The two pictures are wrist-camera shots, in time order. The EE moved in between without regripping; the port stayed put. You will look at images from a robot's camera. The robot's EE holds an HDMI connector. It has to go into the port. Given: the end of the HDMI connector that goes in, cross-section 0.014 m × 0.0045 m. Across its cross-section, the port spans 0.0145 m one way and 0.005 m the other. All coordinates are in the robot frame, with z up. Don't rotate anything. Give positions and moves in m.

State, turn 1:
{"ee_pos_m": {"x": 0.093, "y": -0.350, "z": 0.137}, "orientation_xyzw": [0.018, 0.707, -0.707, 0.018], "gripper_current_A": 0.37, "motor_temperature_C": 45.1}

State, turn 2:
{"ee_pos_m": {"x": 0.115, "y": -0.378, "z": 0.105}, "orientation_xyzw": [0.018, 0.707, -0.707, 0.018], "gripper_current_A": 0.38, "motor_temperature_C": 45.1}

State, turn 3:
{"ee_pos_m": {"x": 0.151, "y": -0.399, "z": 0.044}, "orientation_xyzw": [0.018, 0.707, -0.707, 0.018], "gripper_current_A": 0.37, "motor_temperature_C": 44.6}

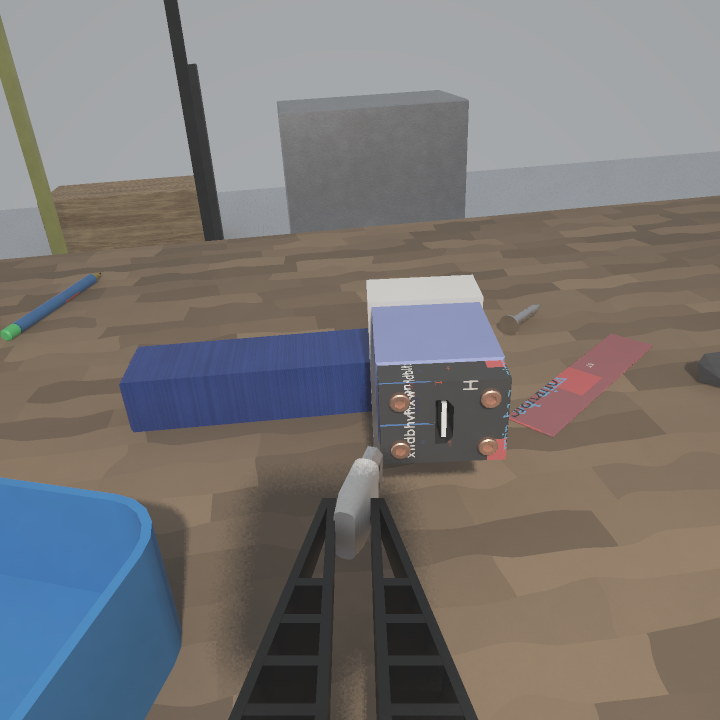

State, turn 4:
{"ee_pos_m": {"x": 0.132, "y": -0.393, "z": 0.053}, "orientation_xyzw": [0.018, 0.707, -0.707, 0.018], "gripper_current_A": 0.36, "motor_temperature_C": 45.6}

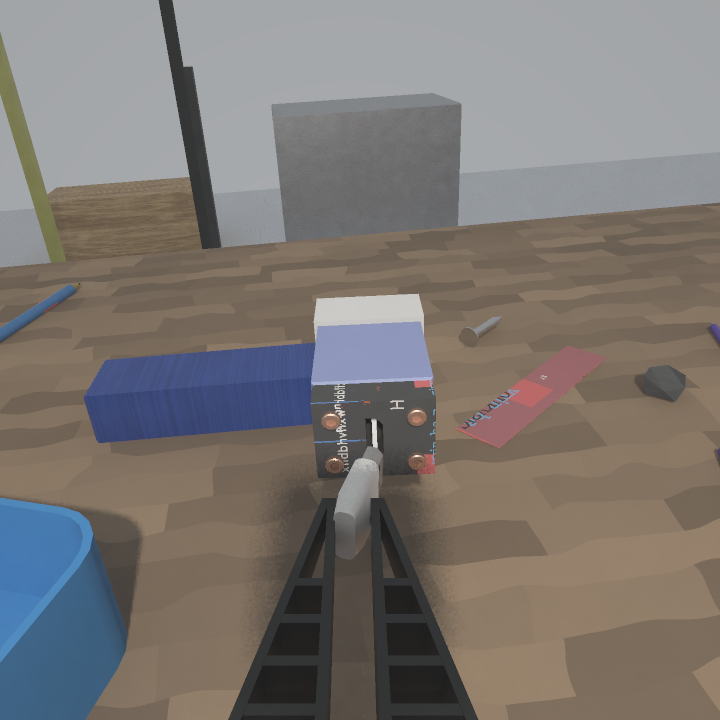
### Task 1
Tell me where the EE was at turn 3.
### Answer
{"x": 0.151, "y": -0.399, "z": 0.044}
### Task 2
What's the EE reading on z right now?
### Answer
0.053
